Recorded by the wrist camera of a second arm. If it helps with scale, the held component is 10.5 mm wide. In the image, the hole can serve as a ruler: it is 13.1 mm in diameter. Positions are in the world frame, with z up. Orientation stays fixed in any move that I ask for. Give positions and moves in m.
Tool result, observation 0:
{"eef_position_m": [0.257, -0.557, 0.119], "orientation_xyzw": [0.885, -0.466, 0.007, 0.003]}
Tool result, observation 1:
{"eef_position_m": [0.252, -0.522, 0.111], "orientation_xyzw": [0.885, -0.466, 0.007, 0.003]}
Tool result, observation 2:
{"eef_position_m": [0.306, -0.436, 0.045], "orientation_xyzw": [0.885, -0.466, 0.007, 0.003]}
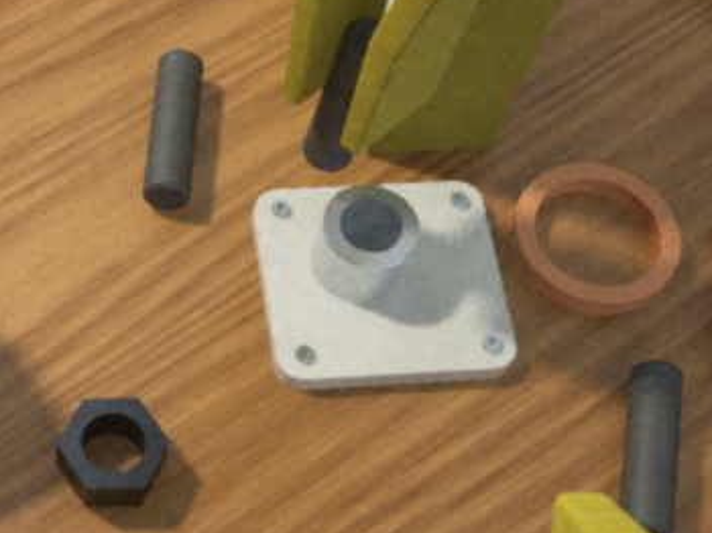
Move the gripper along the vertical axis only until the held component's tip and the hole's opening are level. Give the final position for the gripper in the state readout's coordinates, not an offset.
[0.306, -0.436, 0.039]
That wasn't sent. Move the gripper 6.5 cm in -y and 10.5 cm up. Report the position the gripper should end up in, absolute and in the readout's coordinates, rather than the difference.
[0.306, -0.501, 0.150]
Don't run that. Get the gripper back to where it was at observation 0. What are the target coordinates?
[0.257, -0.557, 0.119]
